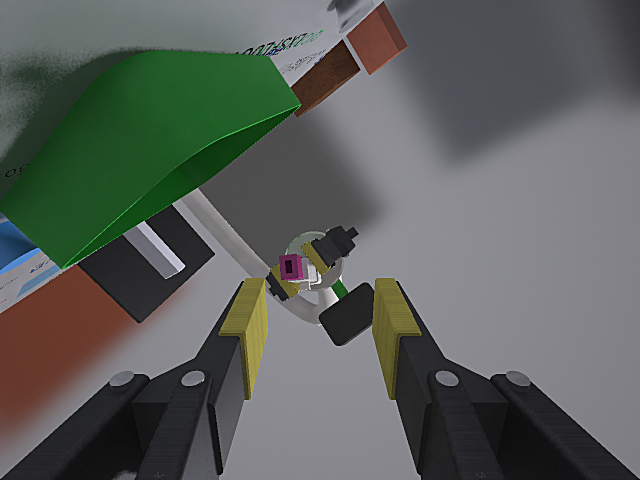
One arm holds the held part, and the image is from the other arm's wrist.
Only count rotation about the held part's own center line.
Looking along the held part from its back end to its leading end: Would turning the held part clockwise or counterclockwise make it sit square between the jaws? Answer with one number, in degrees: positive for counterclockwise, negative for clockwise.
-29
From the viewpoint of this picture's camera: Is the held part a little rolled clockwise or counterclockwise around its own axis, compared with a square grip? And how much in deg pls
clockwise, 29°
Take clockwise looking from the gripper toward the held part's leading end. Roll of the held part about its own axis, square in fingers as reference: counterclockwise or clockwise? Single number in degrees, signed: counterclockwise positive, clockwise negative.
29
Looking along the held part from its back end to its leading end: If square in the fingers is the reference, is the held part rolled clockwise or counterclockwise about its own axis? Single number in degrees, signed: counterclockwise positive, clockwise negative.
29
